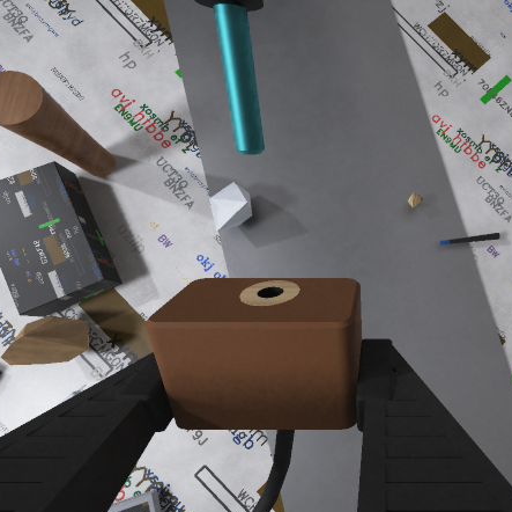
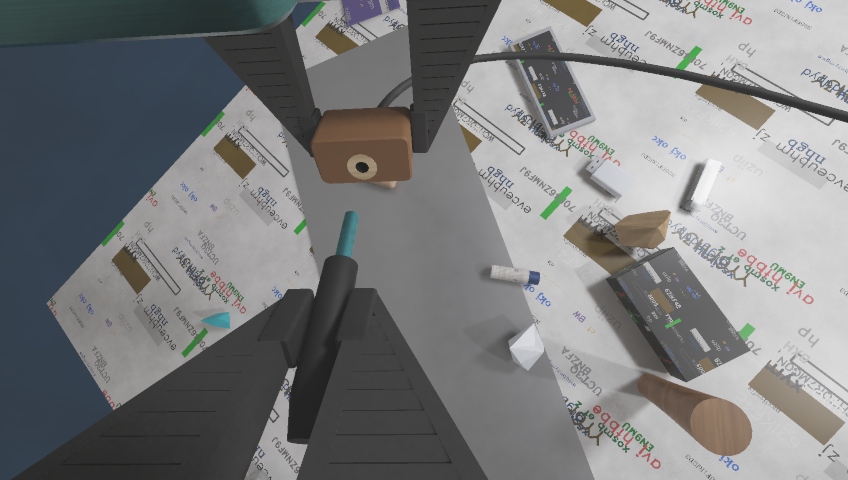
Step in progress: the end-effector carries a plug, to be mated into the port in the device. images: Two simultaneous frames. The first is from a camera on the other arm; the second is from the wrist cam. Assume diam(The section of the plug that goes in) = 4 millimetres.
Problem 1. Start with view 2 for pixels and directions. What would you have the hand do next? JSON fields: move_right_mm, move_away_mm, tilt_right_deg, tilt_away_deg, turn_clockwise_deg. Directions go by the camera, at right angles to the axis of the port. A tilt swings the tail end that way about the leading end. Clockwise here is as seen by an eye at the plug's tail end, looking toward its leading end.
{"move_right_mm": 0.0, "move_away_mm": -0.1, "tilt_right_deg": 0, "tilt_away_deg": 0, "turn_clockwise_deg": 0}
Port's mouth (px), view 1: [270, 292]
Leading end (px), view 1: [251, 153]
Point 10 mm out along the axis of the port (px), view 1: [262, 235]
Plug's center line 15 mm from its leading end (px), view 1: [233, 31]
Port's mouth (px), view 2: [362, 167]
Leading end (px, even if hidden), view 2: [352, 214]
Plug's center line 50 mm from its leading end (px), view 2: [310, 411]
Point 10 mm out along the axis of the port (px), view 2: [358, 186]
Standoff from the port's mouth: 22 mm
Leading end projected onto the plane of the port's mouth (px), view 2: [362, 167]
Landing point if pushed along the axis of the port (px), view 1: [270, 292]
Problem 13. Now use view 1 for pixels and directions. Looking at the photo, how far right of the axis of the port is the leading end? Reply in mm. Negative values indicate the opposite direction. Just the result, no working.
0
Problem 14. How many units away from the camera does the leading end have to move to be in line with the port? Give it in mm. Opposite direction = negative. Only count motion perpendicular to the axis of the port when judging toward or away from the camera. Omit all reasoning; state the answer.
0
